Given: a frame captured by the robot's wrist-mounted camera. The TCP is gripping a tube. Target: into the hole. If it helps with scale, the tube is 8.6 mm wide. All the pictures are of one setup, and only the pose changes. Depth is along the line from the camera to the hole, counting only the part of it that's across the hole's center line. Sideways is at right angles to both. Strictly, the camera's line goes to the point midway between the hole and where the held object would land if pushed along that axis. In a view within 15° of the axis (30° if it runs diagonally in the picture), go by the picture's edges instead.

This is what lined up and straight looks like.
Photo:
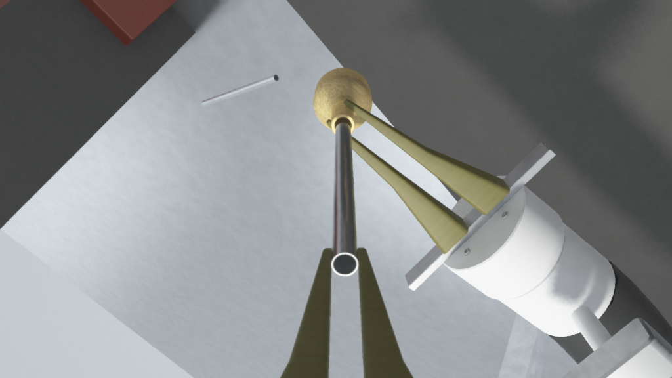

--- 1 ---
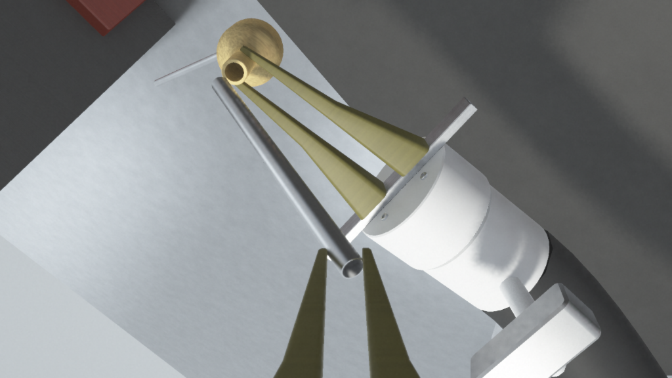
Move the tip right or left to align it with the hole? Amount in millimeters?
6.2 mm right
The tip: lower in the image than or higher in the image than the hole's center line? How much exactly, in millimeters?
4.8 mm lower
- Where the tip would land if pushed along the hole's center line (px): (222, 81)
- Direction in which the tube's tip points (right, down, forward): [-0.43, -0.53, 0.73]

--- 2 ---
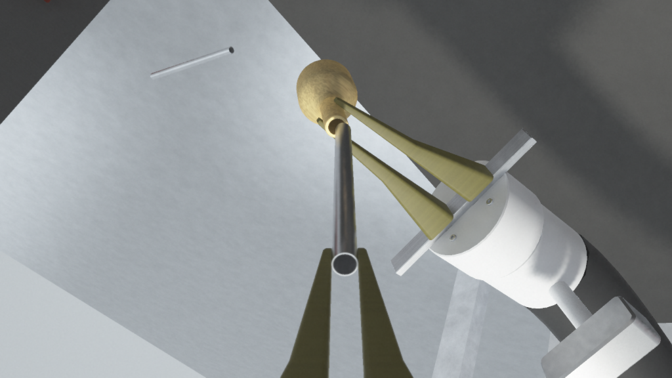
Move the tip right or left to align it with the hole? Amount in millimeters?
2.7 mm left
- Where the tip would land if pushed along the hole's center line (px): (341, 126)
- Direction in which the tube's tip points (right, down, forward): [0.01, -0.38, 0.92]

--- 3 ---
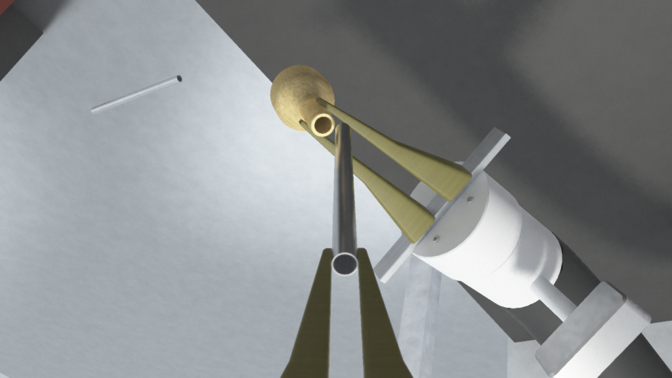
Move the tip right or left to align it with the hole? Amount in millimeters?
10.7 mm left
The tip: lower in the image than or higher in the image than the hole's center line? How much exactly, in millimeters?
3.2 mm lower
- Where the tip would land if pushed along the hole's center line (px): (342, 129)
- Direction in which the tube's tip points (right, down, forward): [0.01, -0.38, 0.92]

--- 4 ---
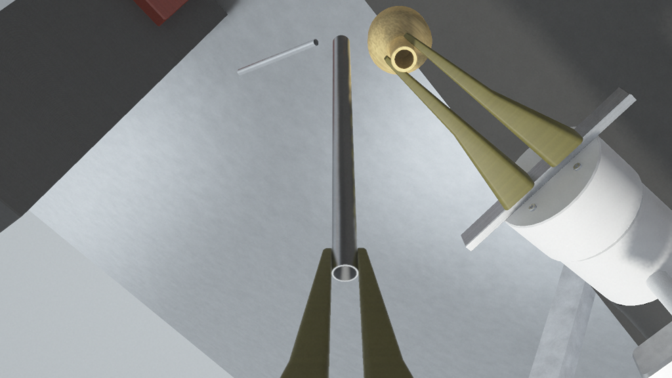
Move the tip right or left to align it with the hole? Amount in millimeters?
31.9 mm right
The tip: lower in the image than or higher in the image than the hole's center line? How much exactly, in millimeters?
8.4 mm higher
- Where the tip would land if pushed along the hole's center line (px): (341, 41)
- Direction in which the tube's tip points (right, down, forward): [0.00, -0.69, 0.73]

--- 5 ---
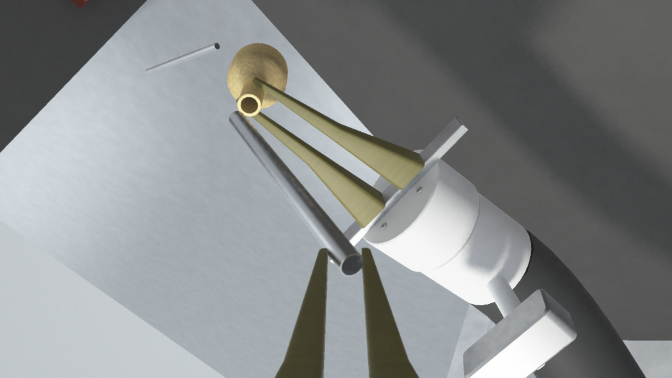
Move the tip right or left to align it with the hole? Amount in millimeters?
4.0 mm right
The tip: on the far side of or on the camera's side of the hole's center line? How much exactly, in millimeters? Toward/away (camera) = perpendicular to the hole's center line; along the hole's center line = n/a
1.5 mm to the far side
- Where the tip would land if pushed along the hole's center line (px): (241, 105)
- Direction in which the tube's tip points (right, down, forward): [-0.39, -0.42, 0.82]

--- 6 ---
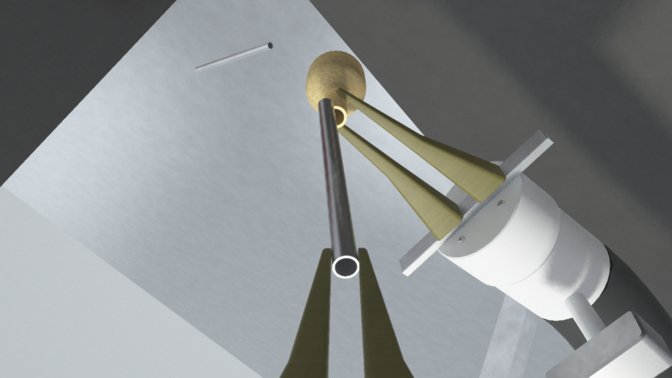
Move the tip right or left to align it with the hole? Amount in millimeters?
5.4 mm right
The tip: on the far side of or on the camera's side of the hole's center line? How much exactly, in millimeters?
7.0 mm to the camera's side
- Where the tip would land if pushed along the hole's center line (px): (325, 104)
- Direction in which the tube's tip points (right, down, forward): [-0.06, -0.48, 0.88]

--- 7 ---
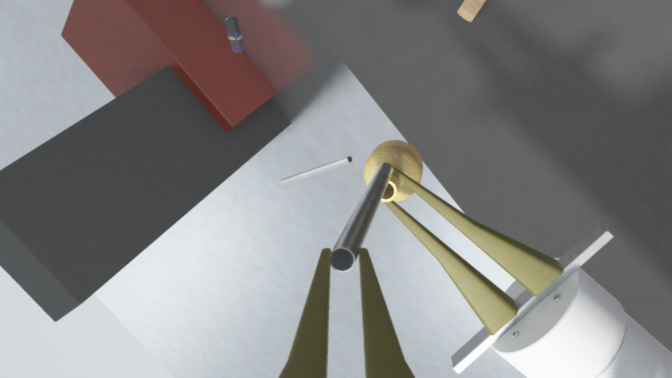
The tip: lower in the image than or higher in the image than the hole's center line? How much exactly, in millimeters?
12.7 mm higher
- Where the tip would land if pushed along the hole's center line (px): (385, 168)
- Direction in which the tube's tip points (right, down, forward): [0.17, -0.23, 0.96]
